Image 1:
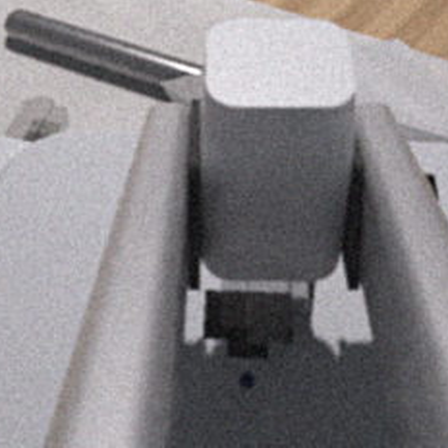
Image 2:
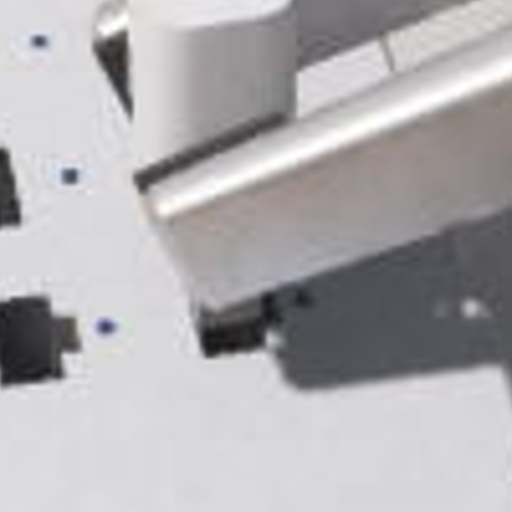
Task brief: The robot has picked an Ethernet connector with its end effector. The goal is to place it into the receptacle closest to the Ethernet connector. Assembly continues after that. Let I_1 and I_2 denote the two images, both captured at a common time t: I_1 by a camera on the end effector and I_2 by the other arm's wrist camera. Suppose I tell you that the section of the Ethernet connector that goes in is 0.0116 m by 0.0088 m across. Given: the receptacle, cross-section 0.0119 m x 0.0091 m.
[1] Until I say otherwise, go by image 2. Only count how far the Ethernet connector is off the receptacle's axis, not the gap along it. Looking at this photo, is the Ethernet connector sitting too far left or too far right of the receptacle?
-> It's sitting too far left.
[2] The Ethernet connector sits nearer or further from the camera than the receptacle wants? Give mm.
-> Further, 2 mm.
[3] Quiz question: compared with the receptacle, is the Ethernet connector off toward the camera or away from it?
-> Away from it
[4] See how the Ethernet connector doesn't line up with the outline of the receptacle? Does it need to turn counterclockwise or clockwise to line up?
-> clockwise
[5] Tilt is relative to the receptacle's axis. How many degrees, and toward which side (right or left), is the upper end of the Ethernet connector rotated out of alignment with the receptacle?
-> 2° to the left
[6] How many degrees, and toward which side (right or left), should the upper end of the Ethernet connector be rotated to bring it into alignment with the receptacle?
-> 2° to the right
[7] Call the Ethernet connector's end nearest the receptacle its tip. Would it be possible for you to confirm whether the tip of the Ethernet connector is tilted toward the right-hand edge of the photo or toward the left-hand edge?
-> It is tilted toward the right-hand edge.
